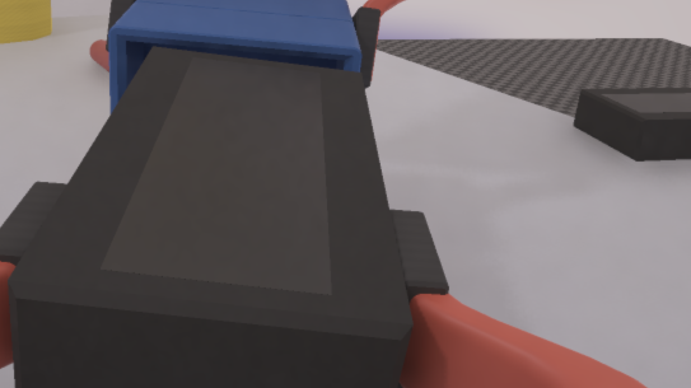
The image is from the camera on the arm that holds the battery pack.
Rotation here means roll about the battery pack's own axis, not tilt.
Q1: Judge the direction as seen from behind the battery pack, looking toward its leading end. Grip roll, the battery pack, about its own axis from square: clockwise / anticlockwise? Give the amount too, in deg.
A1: 2° clockwise
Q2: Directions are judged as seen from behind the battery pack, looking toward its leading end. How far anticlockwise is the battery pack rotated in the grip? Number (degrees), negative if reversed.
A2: -2
